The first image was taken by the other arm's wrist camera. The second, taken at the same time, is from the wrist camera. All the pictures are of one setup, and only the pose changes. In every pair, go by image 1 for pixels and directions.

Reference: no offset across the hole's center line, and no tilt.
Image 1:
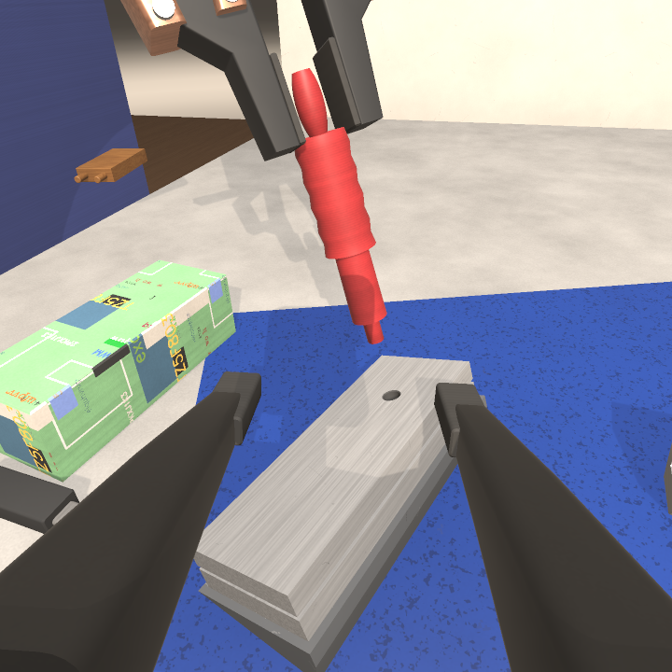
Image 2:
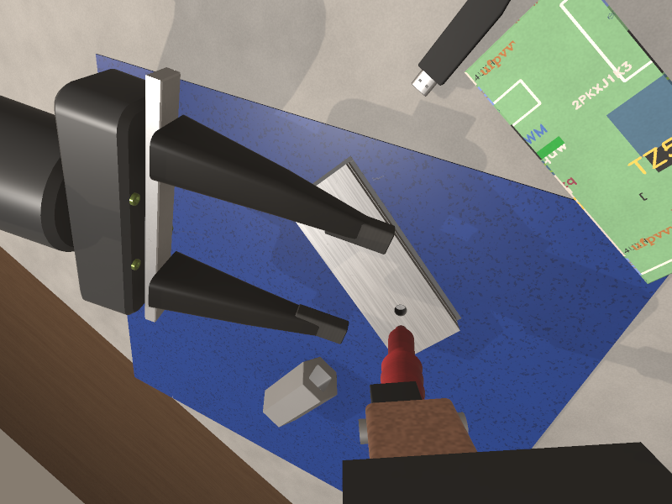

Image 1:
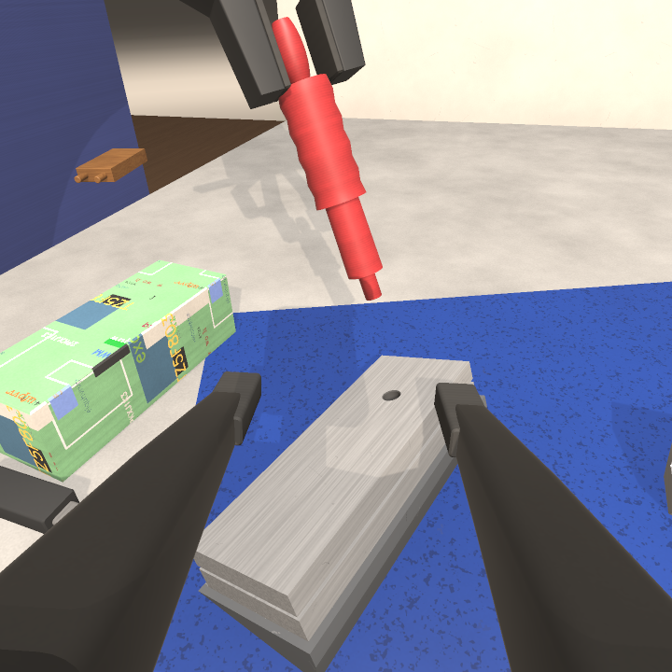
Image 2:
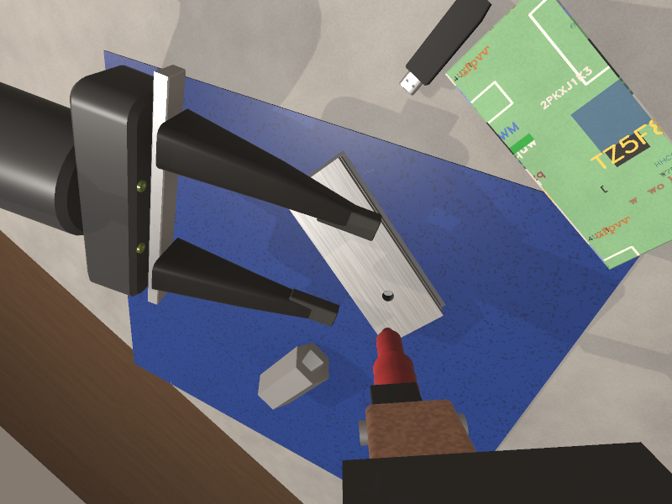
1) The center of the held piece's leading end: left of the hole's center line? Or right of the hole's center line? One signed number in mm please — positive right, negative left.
2.9

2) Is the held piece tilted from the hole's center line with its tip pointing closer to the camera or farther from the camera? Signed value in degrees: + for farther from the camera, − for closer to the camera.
-5

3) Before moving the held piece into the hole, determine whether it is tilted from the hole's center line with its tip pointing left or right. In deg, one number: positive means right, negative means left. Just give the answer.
3

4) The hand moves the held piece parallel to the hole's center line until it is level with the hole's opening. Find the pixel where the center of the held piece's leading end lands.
(399, 390)

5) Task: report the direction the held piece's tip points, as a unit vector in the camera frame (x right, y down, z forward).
[0.33, 0.89, 0.30]

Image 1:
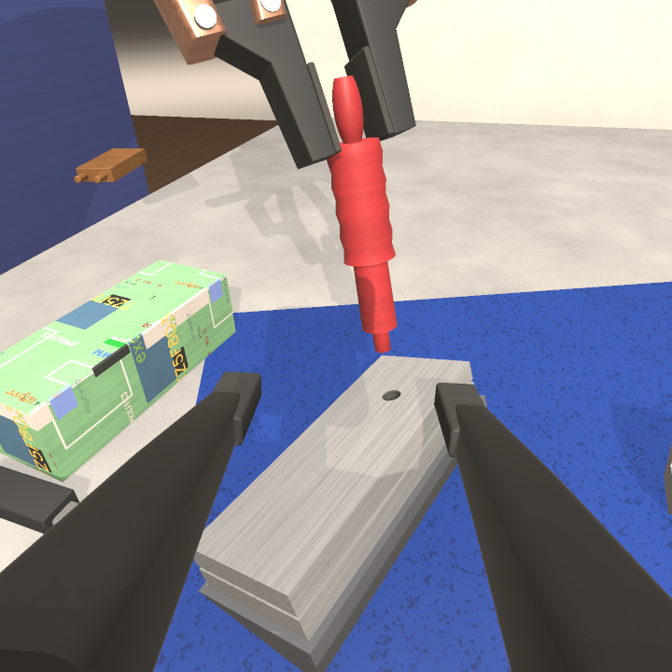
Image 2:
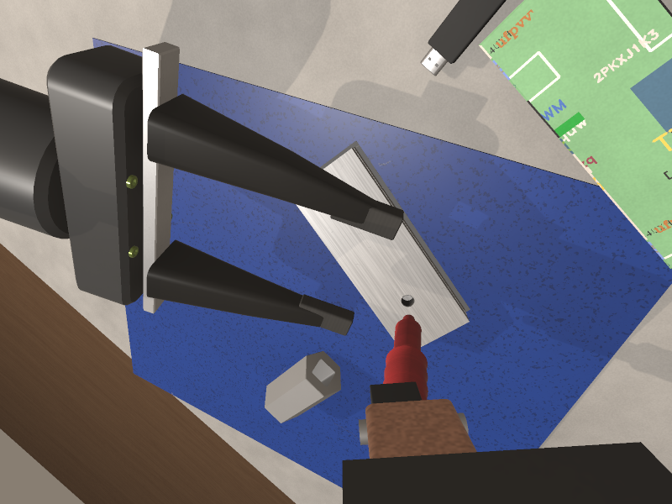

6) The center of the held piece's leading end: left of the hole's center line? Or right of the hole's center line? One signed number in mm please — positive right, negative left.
1.3

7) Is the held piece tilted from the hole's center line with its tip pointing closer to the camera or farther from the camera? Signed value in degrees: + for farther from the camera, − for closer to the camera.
1

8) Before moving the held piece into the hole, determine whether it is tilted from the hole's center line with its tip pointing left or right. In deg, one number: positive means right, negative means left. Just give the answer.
-6

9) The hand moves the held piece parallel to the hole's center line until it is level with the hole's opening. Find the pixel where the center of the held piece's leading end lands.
(395, 393)

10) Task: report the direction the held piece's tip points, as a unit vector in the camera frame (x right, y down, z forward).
[0.17, 0.90, 0.41]

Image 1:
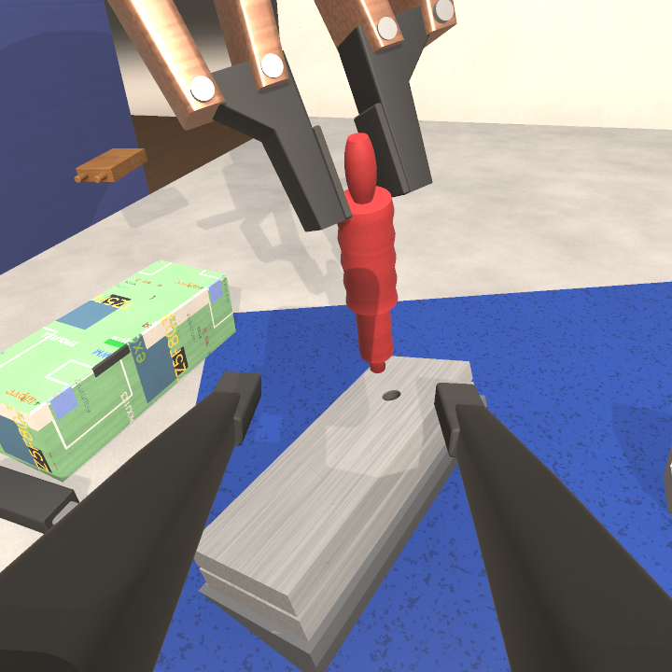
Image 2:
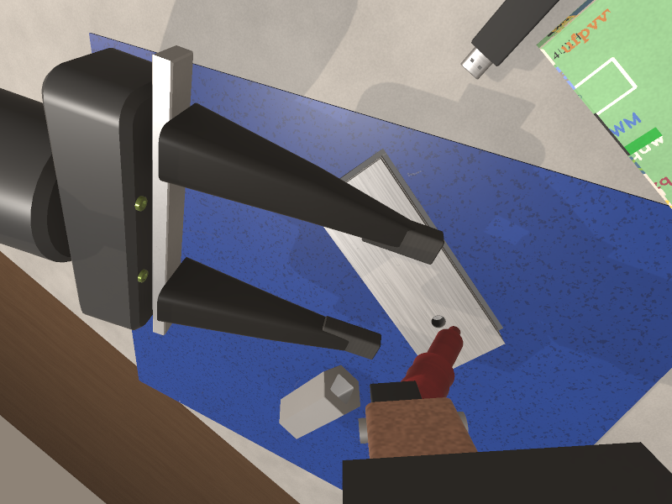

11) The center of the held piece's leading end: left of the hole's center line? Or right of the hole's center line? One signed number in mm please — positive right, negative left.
-1.9

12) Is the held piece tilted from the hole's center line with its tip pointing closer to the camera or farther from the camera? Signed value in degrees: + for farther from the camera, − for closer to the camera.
21

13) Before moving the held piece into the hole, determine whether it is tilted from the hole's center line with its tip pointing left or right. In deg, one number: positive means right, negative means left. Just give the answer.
-7

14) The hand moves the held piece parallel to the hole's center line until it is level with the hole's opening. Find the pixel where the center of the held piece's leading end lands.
(383, 388)

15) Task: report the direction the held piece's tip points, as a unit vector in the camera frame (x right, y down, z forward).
[0.11, 0.72, 0.69]

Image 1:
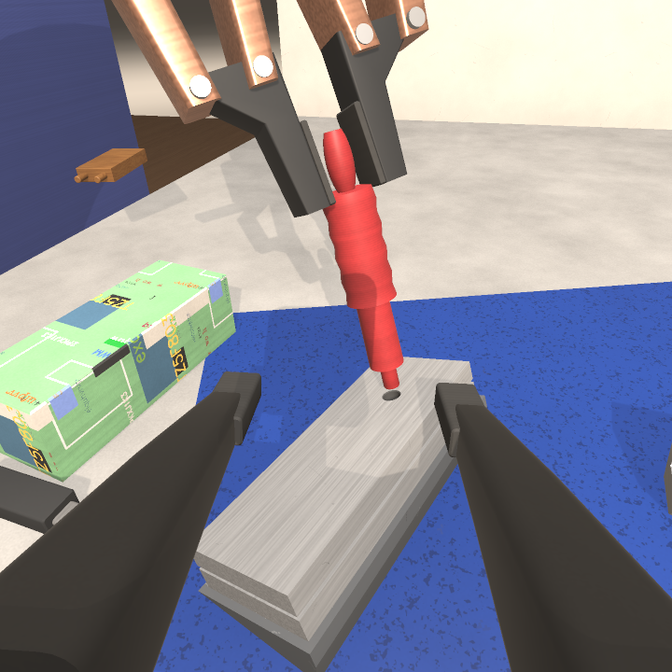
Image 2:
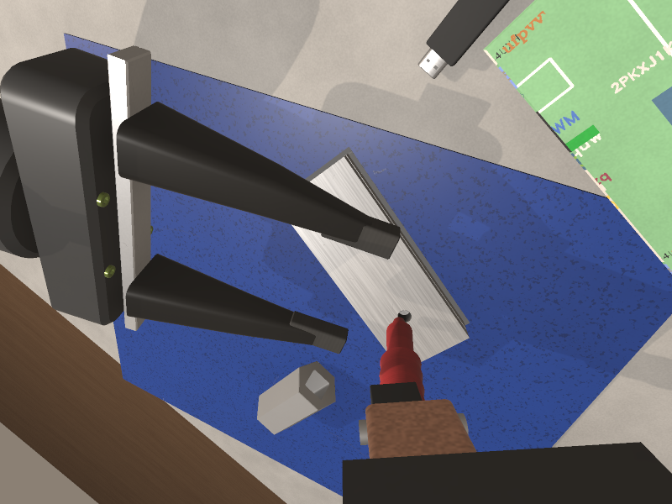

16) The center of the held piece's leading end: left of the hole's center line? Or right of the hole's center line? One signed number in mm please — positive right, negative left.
1.0

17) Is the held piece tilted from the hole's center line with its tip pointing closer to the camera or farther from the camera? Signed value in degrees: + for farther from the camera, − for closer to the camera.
-1

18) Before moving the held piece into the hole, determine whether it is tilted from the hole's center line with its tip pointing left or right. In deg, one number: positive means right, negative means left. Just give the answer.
-2

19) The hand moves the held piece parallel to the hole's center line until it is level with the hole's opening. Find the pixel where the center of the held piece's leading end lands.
(395, 398)

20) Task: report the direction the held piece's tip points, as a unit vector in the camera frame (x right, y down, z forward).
[0.24, 0.89, 0.38]

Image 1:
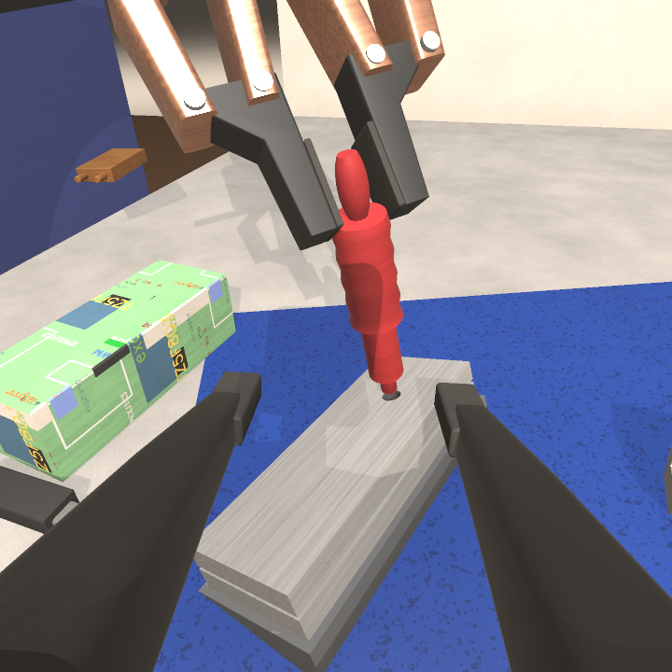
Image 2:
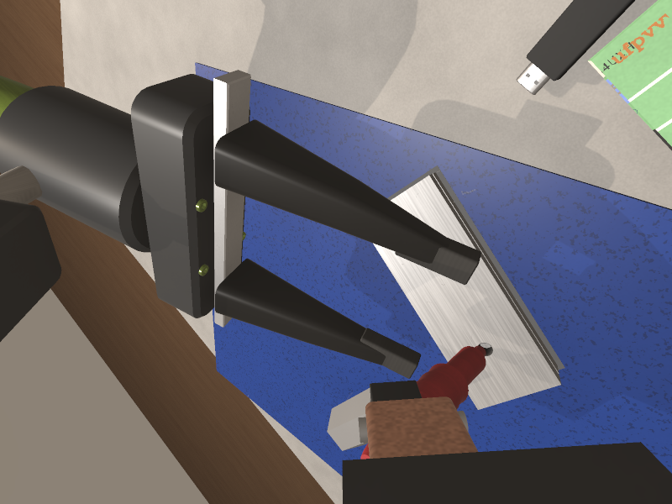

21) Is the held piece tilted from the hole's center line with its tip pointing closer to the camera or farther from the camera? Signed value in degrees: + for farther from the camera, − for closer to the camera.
17

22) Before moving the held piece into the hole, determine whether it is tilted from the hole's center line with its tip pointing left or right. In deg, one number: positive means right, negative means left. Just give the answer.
-4

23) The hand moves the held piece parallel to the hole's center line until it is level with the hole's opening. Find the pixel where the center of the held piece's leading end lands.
(391, 398)

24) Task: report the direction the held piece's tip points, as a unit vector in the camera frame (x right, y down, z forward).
[0.19, 0.74, 0.64]
